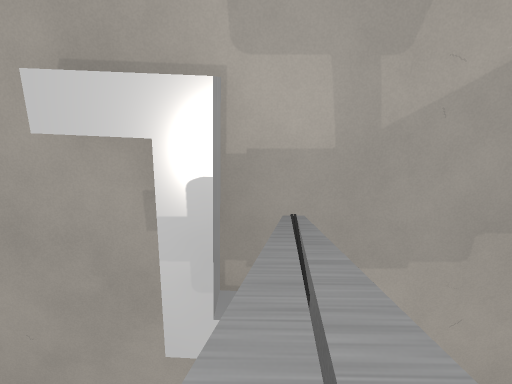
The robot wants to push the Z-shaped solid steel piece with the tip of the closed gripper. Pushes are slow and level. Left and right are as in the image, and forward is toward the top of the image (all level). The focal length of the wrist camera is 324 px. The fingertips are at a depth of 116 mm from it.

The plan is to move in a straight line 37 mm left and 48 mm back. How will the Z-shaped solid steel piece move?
It slides, and turns clockwise by about 20° (seen from above).
